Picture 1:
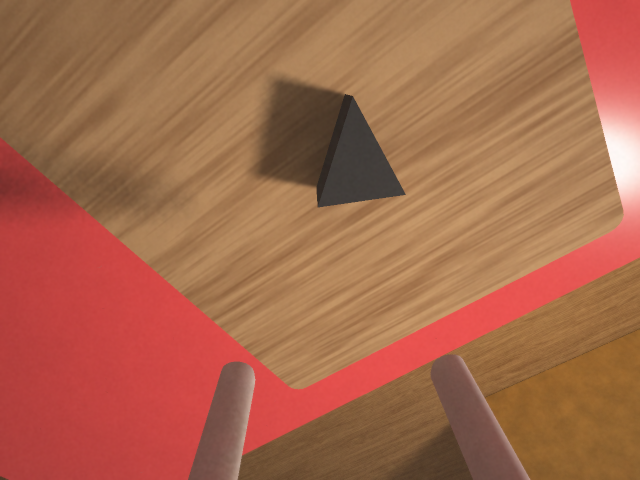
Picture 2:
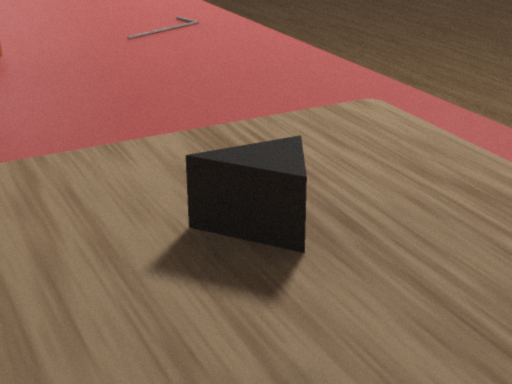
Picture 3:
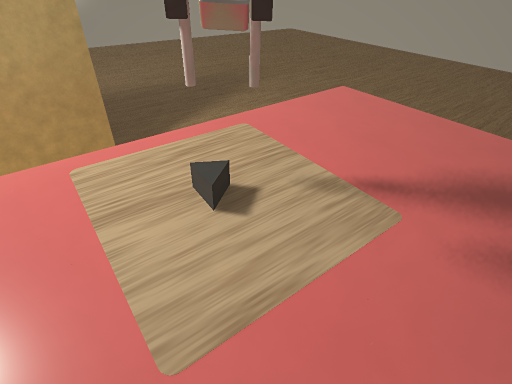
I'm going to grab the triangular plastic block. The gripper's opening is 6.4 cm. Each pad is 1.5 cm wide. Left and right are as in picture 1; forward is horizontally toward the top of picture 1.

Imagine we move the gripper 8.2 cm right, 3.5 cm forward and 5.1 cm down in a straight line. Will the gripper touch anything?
No
